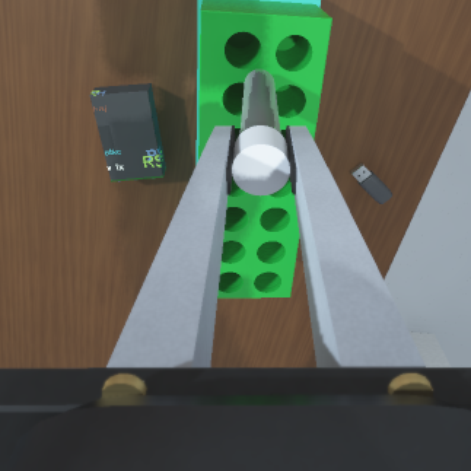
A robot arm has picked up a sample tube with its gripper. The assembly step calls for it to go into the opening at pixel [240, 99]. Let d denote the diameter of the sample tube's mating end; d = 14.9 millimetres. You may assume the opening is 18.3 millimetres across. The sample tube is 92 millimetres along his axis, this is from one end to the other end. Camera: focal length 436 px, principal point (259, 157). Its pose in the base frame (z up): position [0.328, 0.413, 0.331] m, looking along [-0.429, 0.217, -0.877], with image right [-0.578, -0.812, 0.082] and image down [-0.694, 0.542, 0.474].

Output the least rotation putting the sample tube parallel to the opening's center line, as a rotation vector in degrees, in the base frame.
[2, -4, 0]

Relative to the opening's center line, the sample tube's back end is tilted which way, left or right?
left

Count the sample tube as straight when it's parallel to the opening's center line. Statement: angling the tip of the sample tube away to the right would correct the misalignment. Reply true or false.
false

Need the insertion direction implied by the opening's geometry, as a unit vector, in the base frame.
[0.00, 0.00, -1.00]

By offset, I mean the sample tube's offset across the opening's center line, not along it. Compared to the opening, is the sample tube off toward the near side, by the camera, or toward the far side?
Toward the near side, 8.4 mm.

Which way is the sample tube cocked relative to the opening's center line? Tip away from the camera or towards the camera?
away

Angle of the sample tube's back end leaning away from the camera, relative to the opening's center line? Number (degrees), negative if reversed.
-2.8

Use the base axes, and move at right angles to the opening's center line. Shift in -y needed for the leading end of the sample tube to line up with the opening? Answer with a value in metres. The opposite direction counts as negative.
-0.0136

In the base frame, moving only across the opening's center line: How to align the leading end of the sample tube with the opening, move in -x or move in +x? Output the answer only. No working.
-x
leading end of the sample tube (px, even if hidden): (259, 83)
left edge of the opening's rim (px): (222, 102)
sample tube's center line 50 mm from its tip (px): (260, 120)
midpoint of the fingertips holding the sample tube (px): (260, 135)
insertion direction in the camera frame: [-0.08, -0.47, 0.88]
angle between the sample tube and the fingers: 0.0°
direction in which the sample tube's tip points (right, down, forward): [-0.01, -0.44, 0.90]
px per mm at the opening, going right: 1.9
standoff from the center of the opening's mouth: 0.0047 m
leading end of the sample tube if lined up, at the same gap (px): (240, 102)
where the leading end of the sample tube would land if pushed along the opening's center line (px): (258, 80)
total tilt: 4.9°
